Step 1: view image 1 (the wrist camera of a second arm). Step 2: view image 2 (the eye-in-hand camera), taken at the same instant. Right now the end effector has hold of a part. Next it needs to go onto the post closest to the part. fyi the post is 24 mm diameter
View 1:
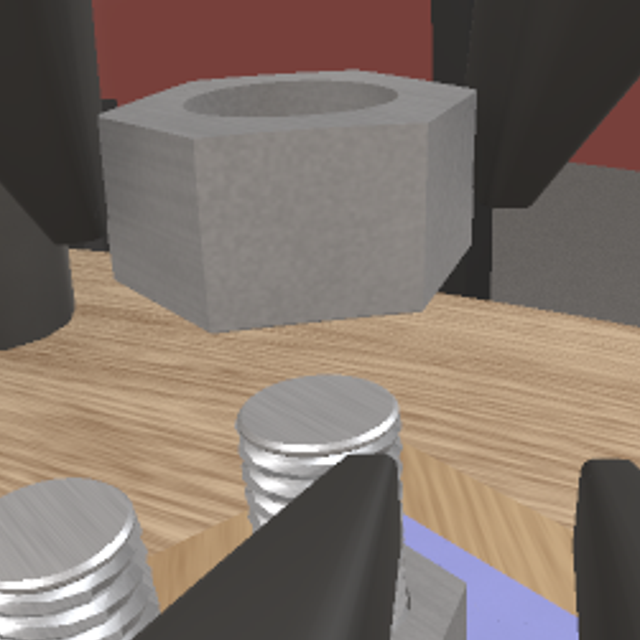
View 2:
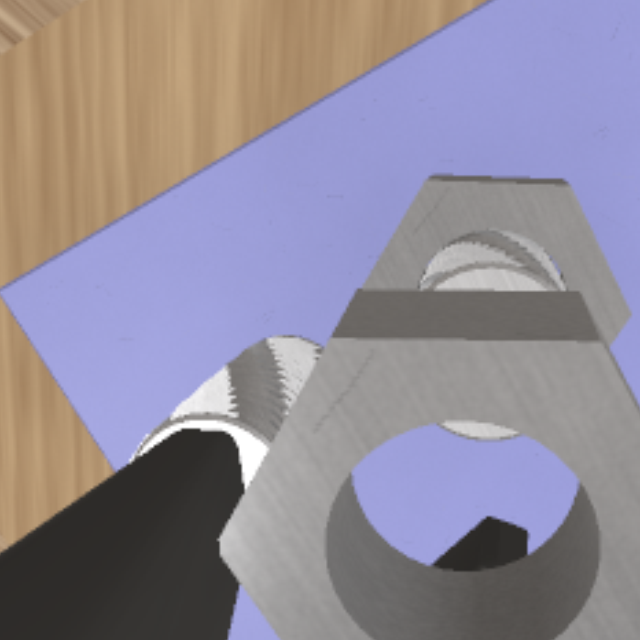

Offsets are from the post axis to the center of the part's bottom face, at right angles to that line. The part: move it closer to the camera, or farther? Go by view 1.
Farther

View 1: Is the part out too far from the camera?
No

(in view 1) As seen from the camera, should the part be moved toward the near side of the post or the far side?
far

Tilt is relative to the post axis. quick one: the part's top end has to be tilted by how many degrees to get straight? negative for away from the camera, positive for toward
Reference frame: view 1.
-3°

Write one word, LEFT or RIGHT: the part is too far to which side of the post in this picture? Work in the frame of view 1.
LEFT
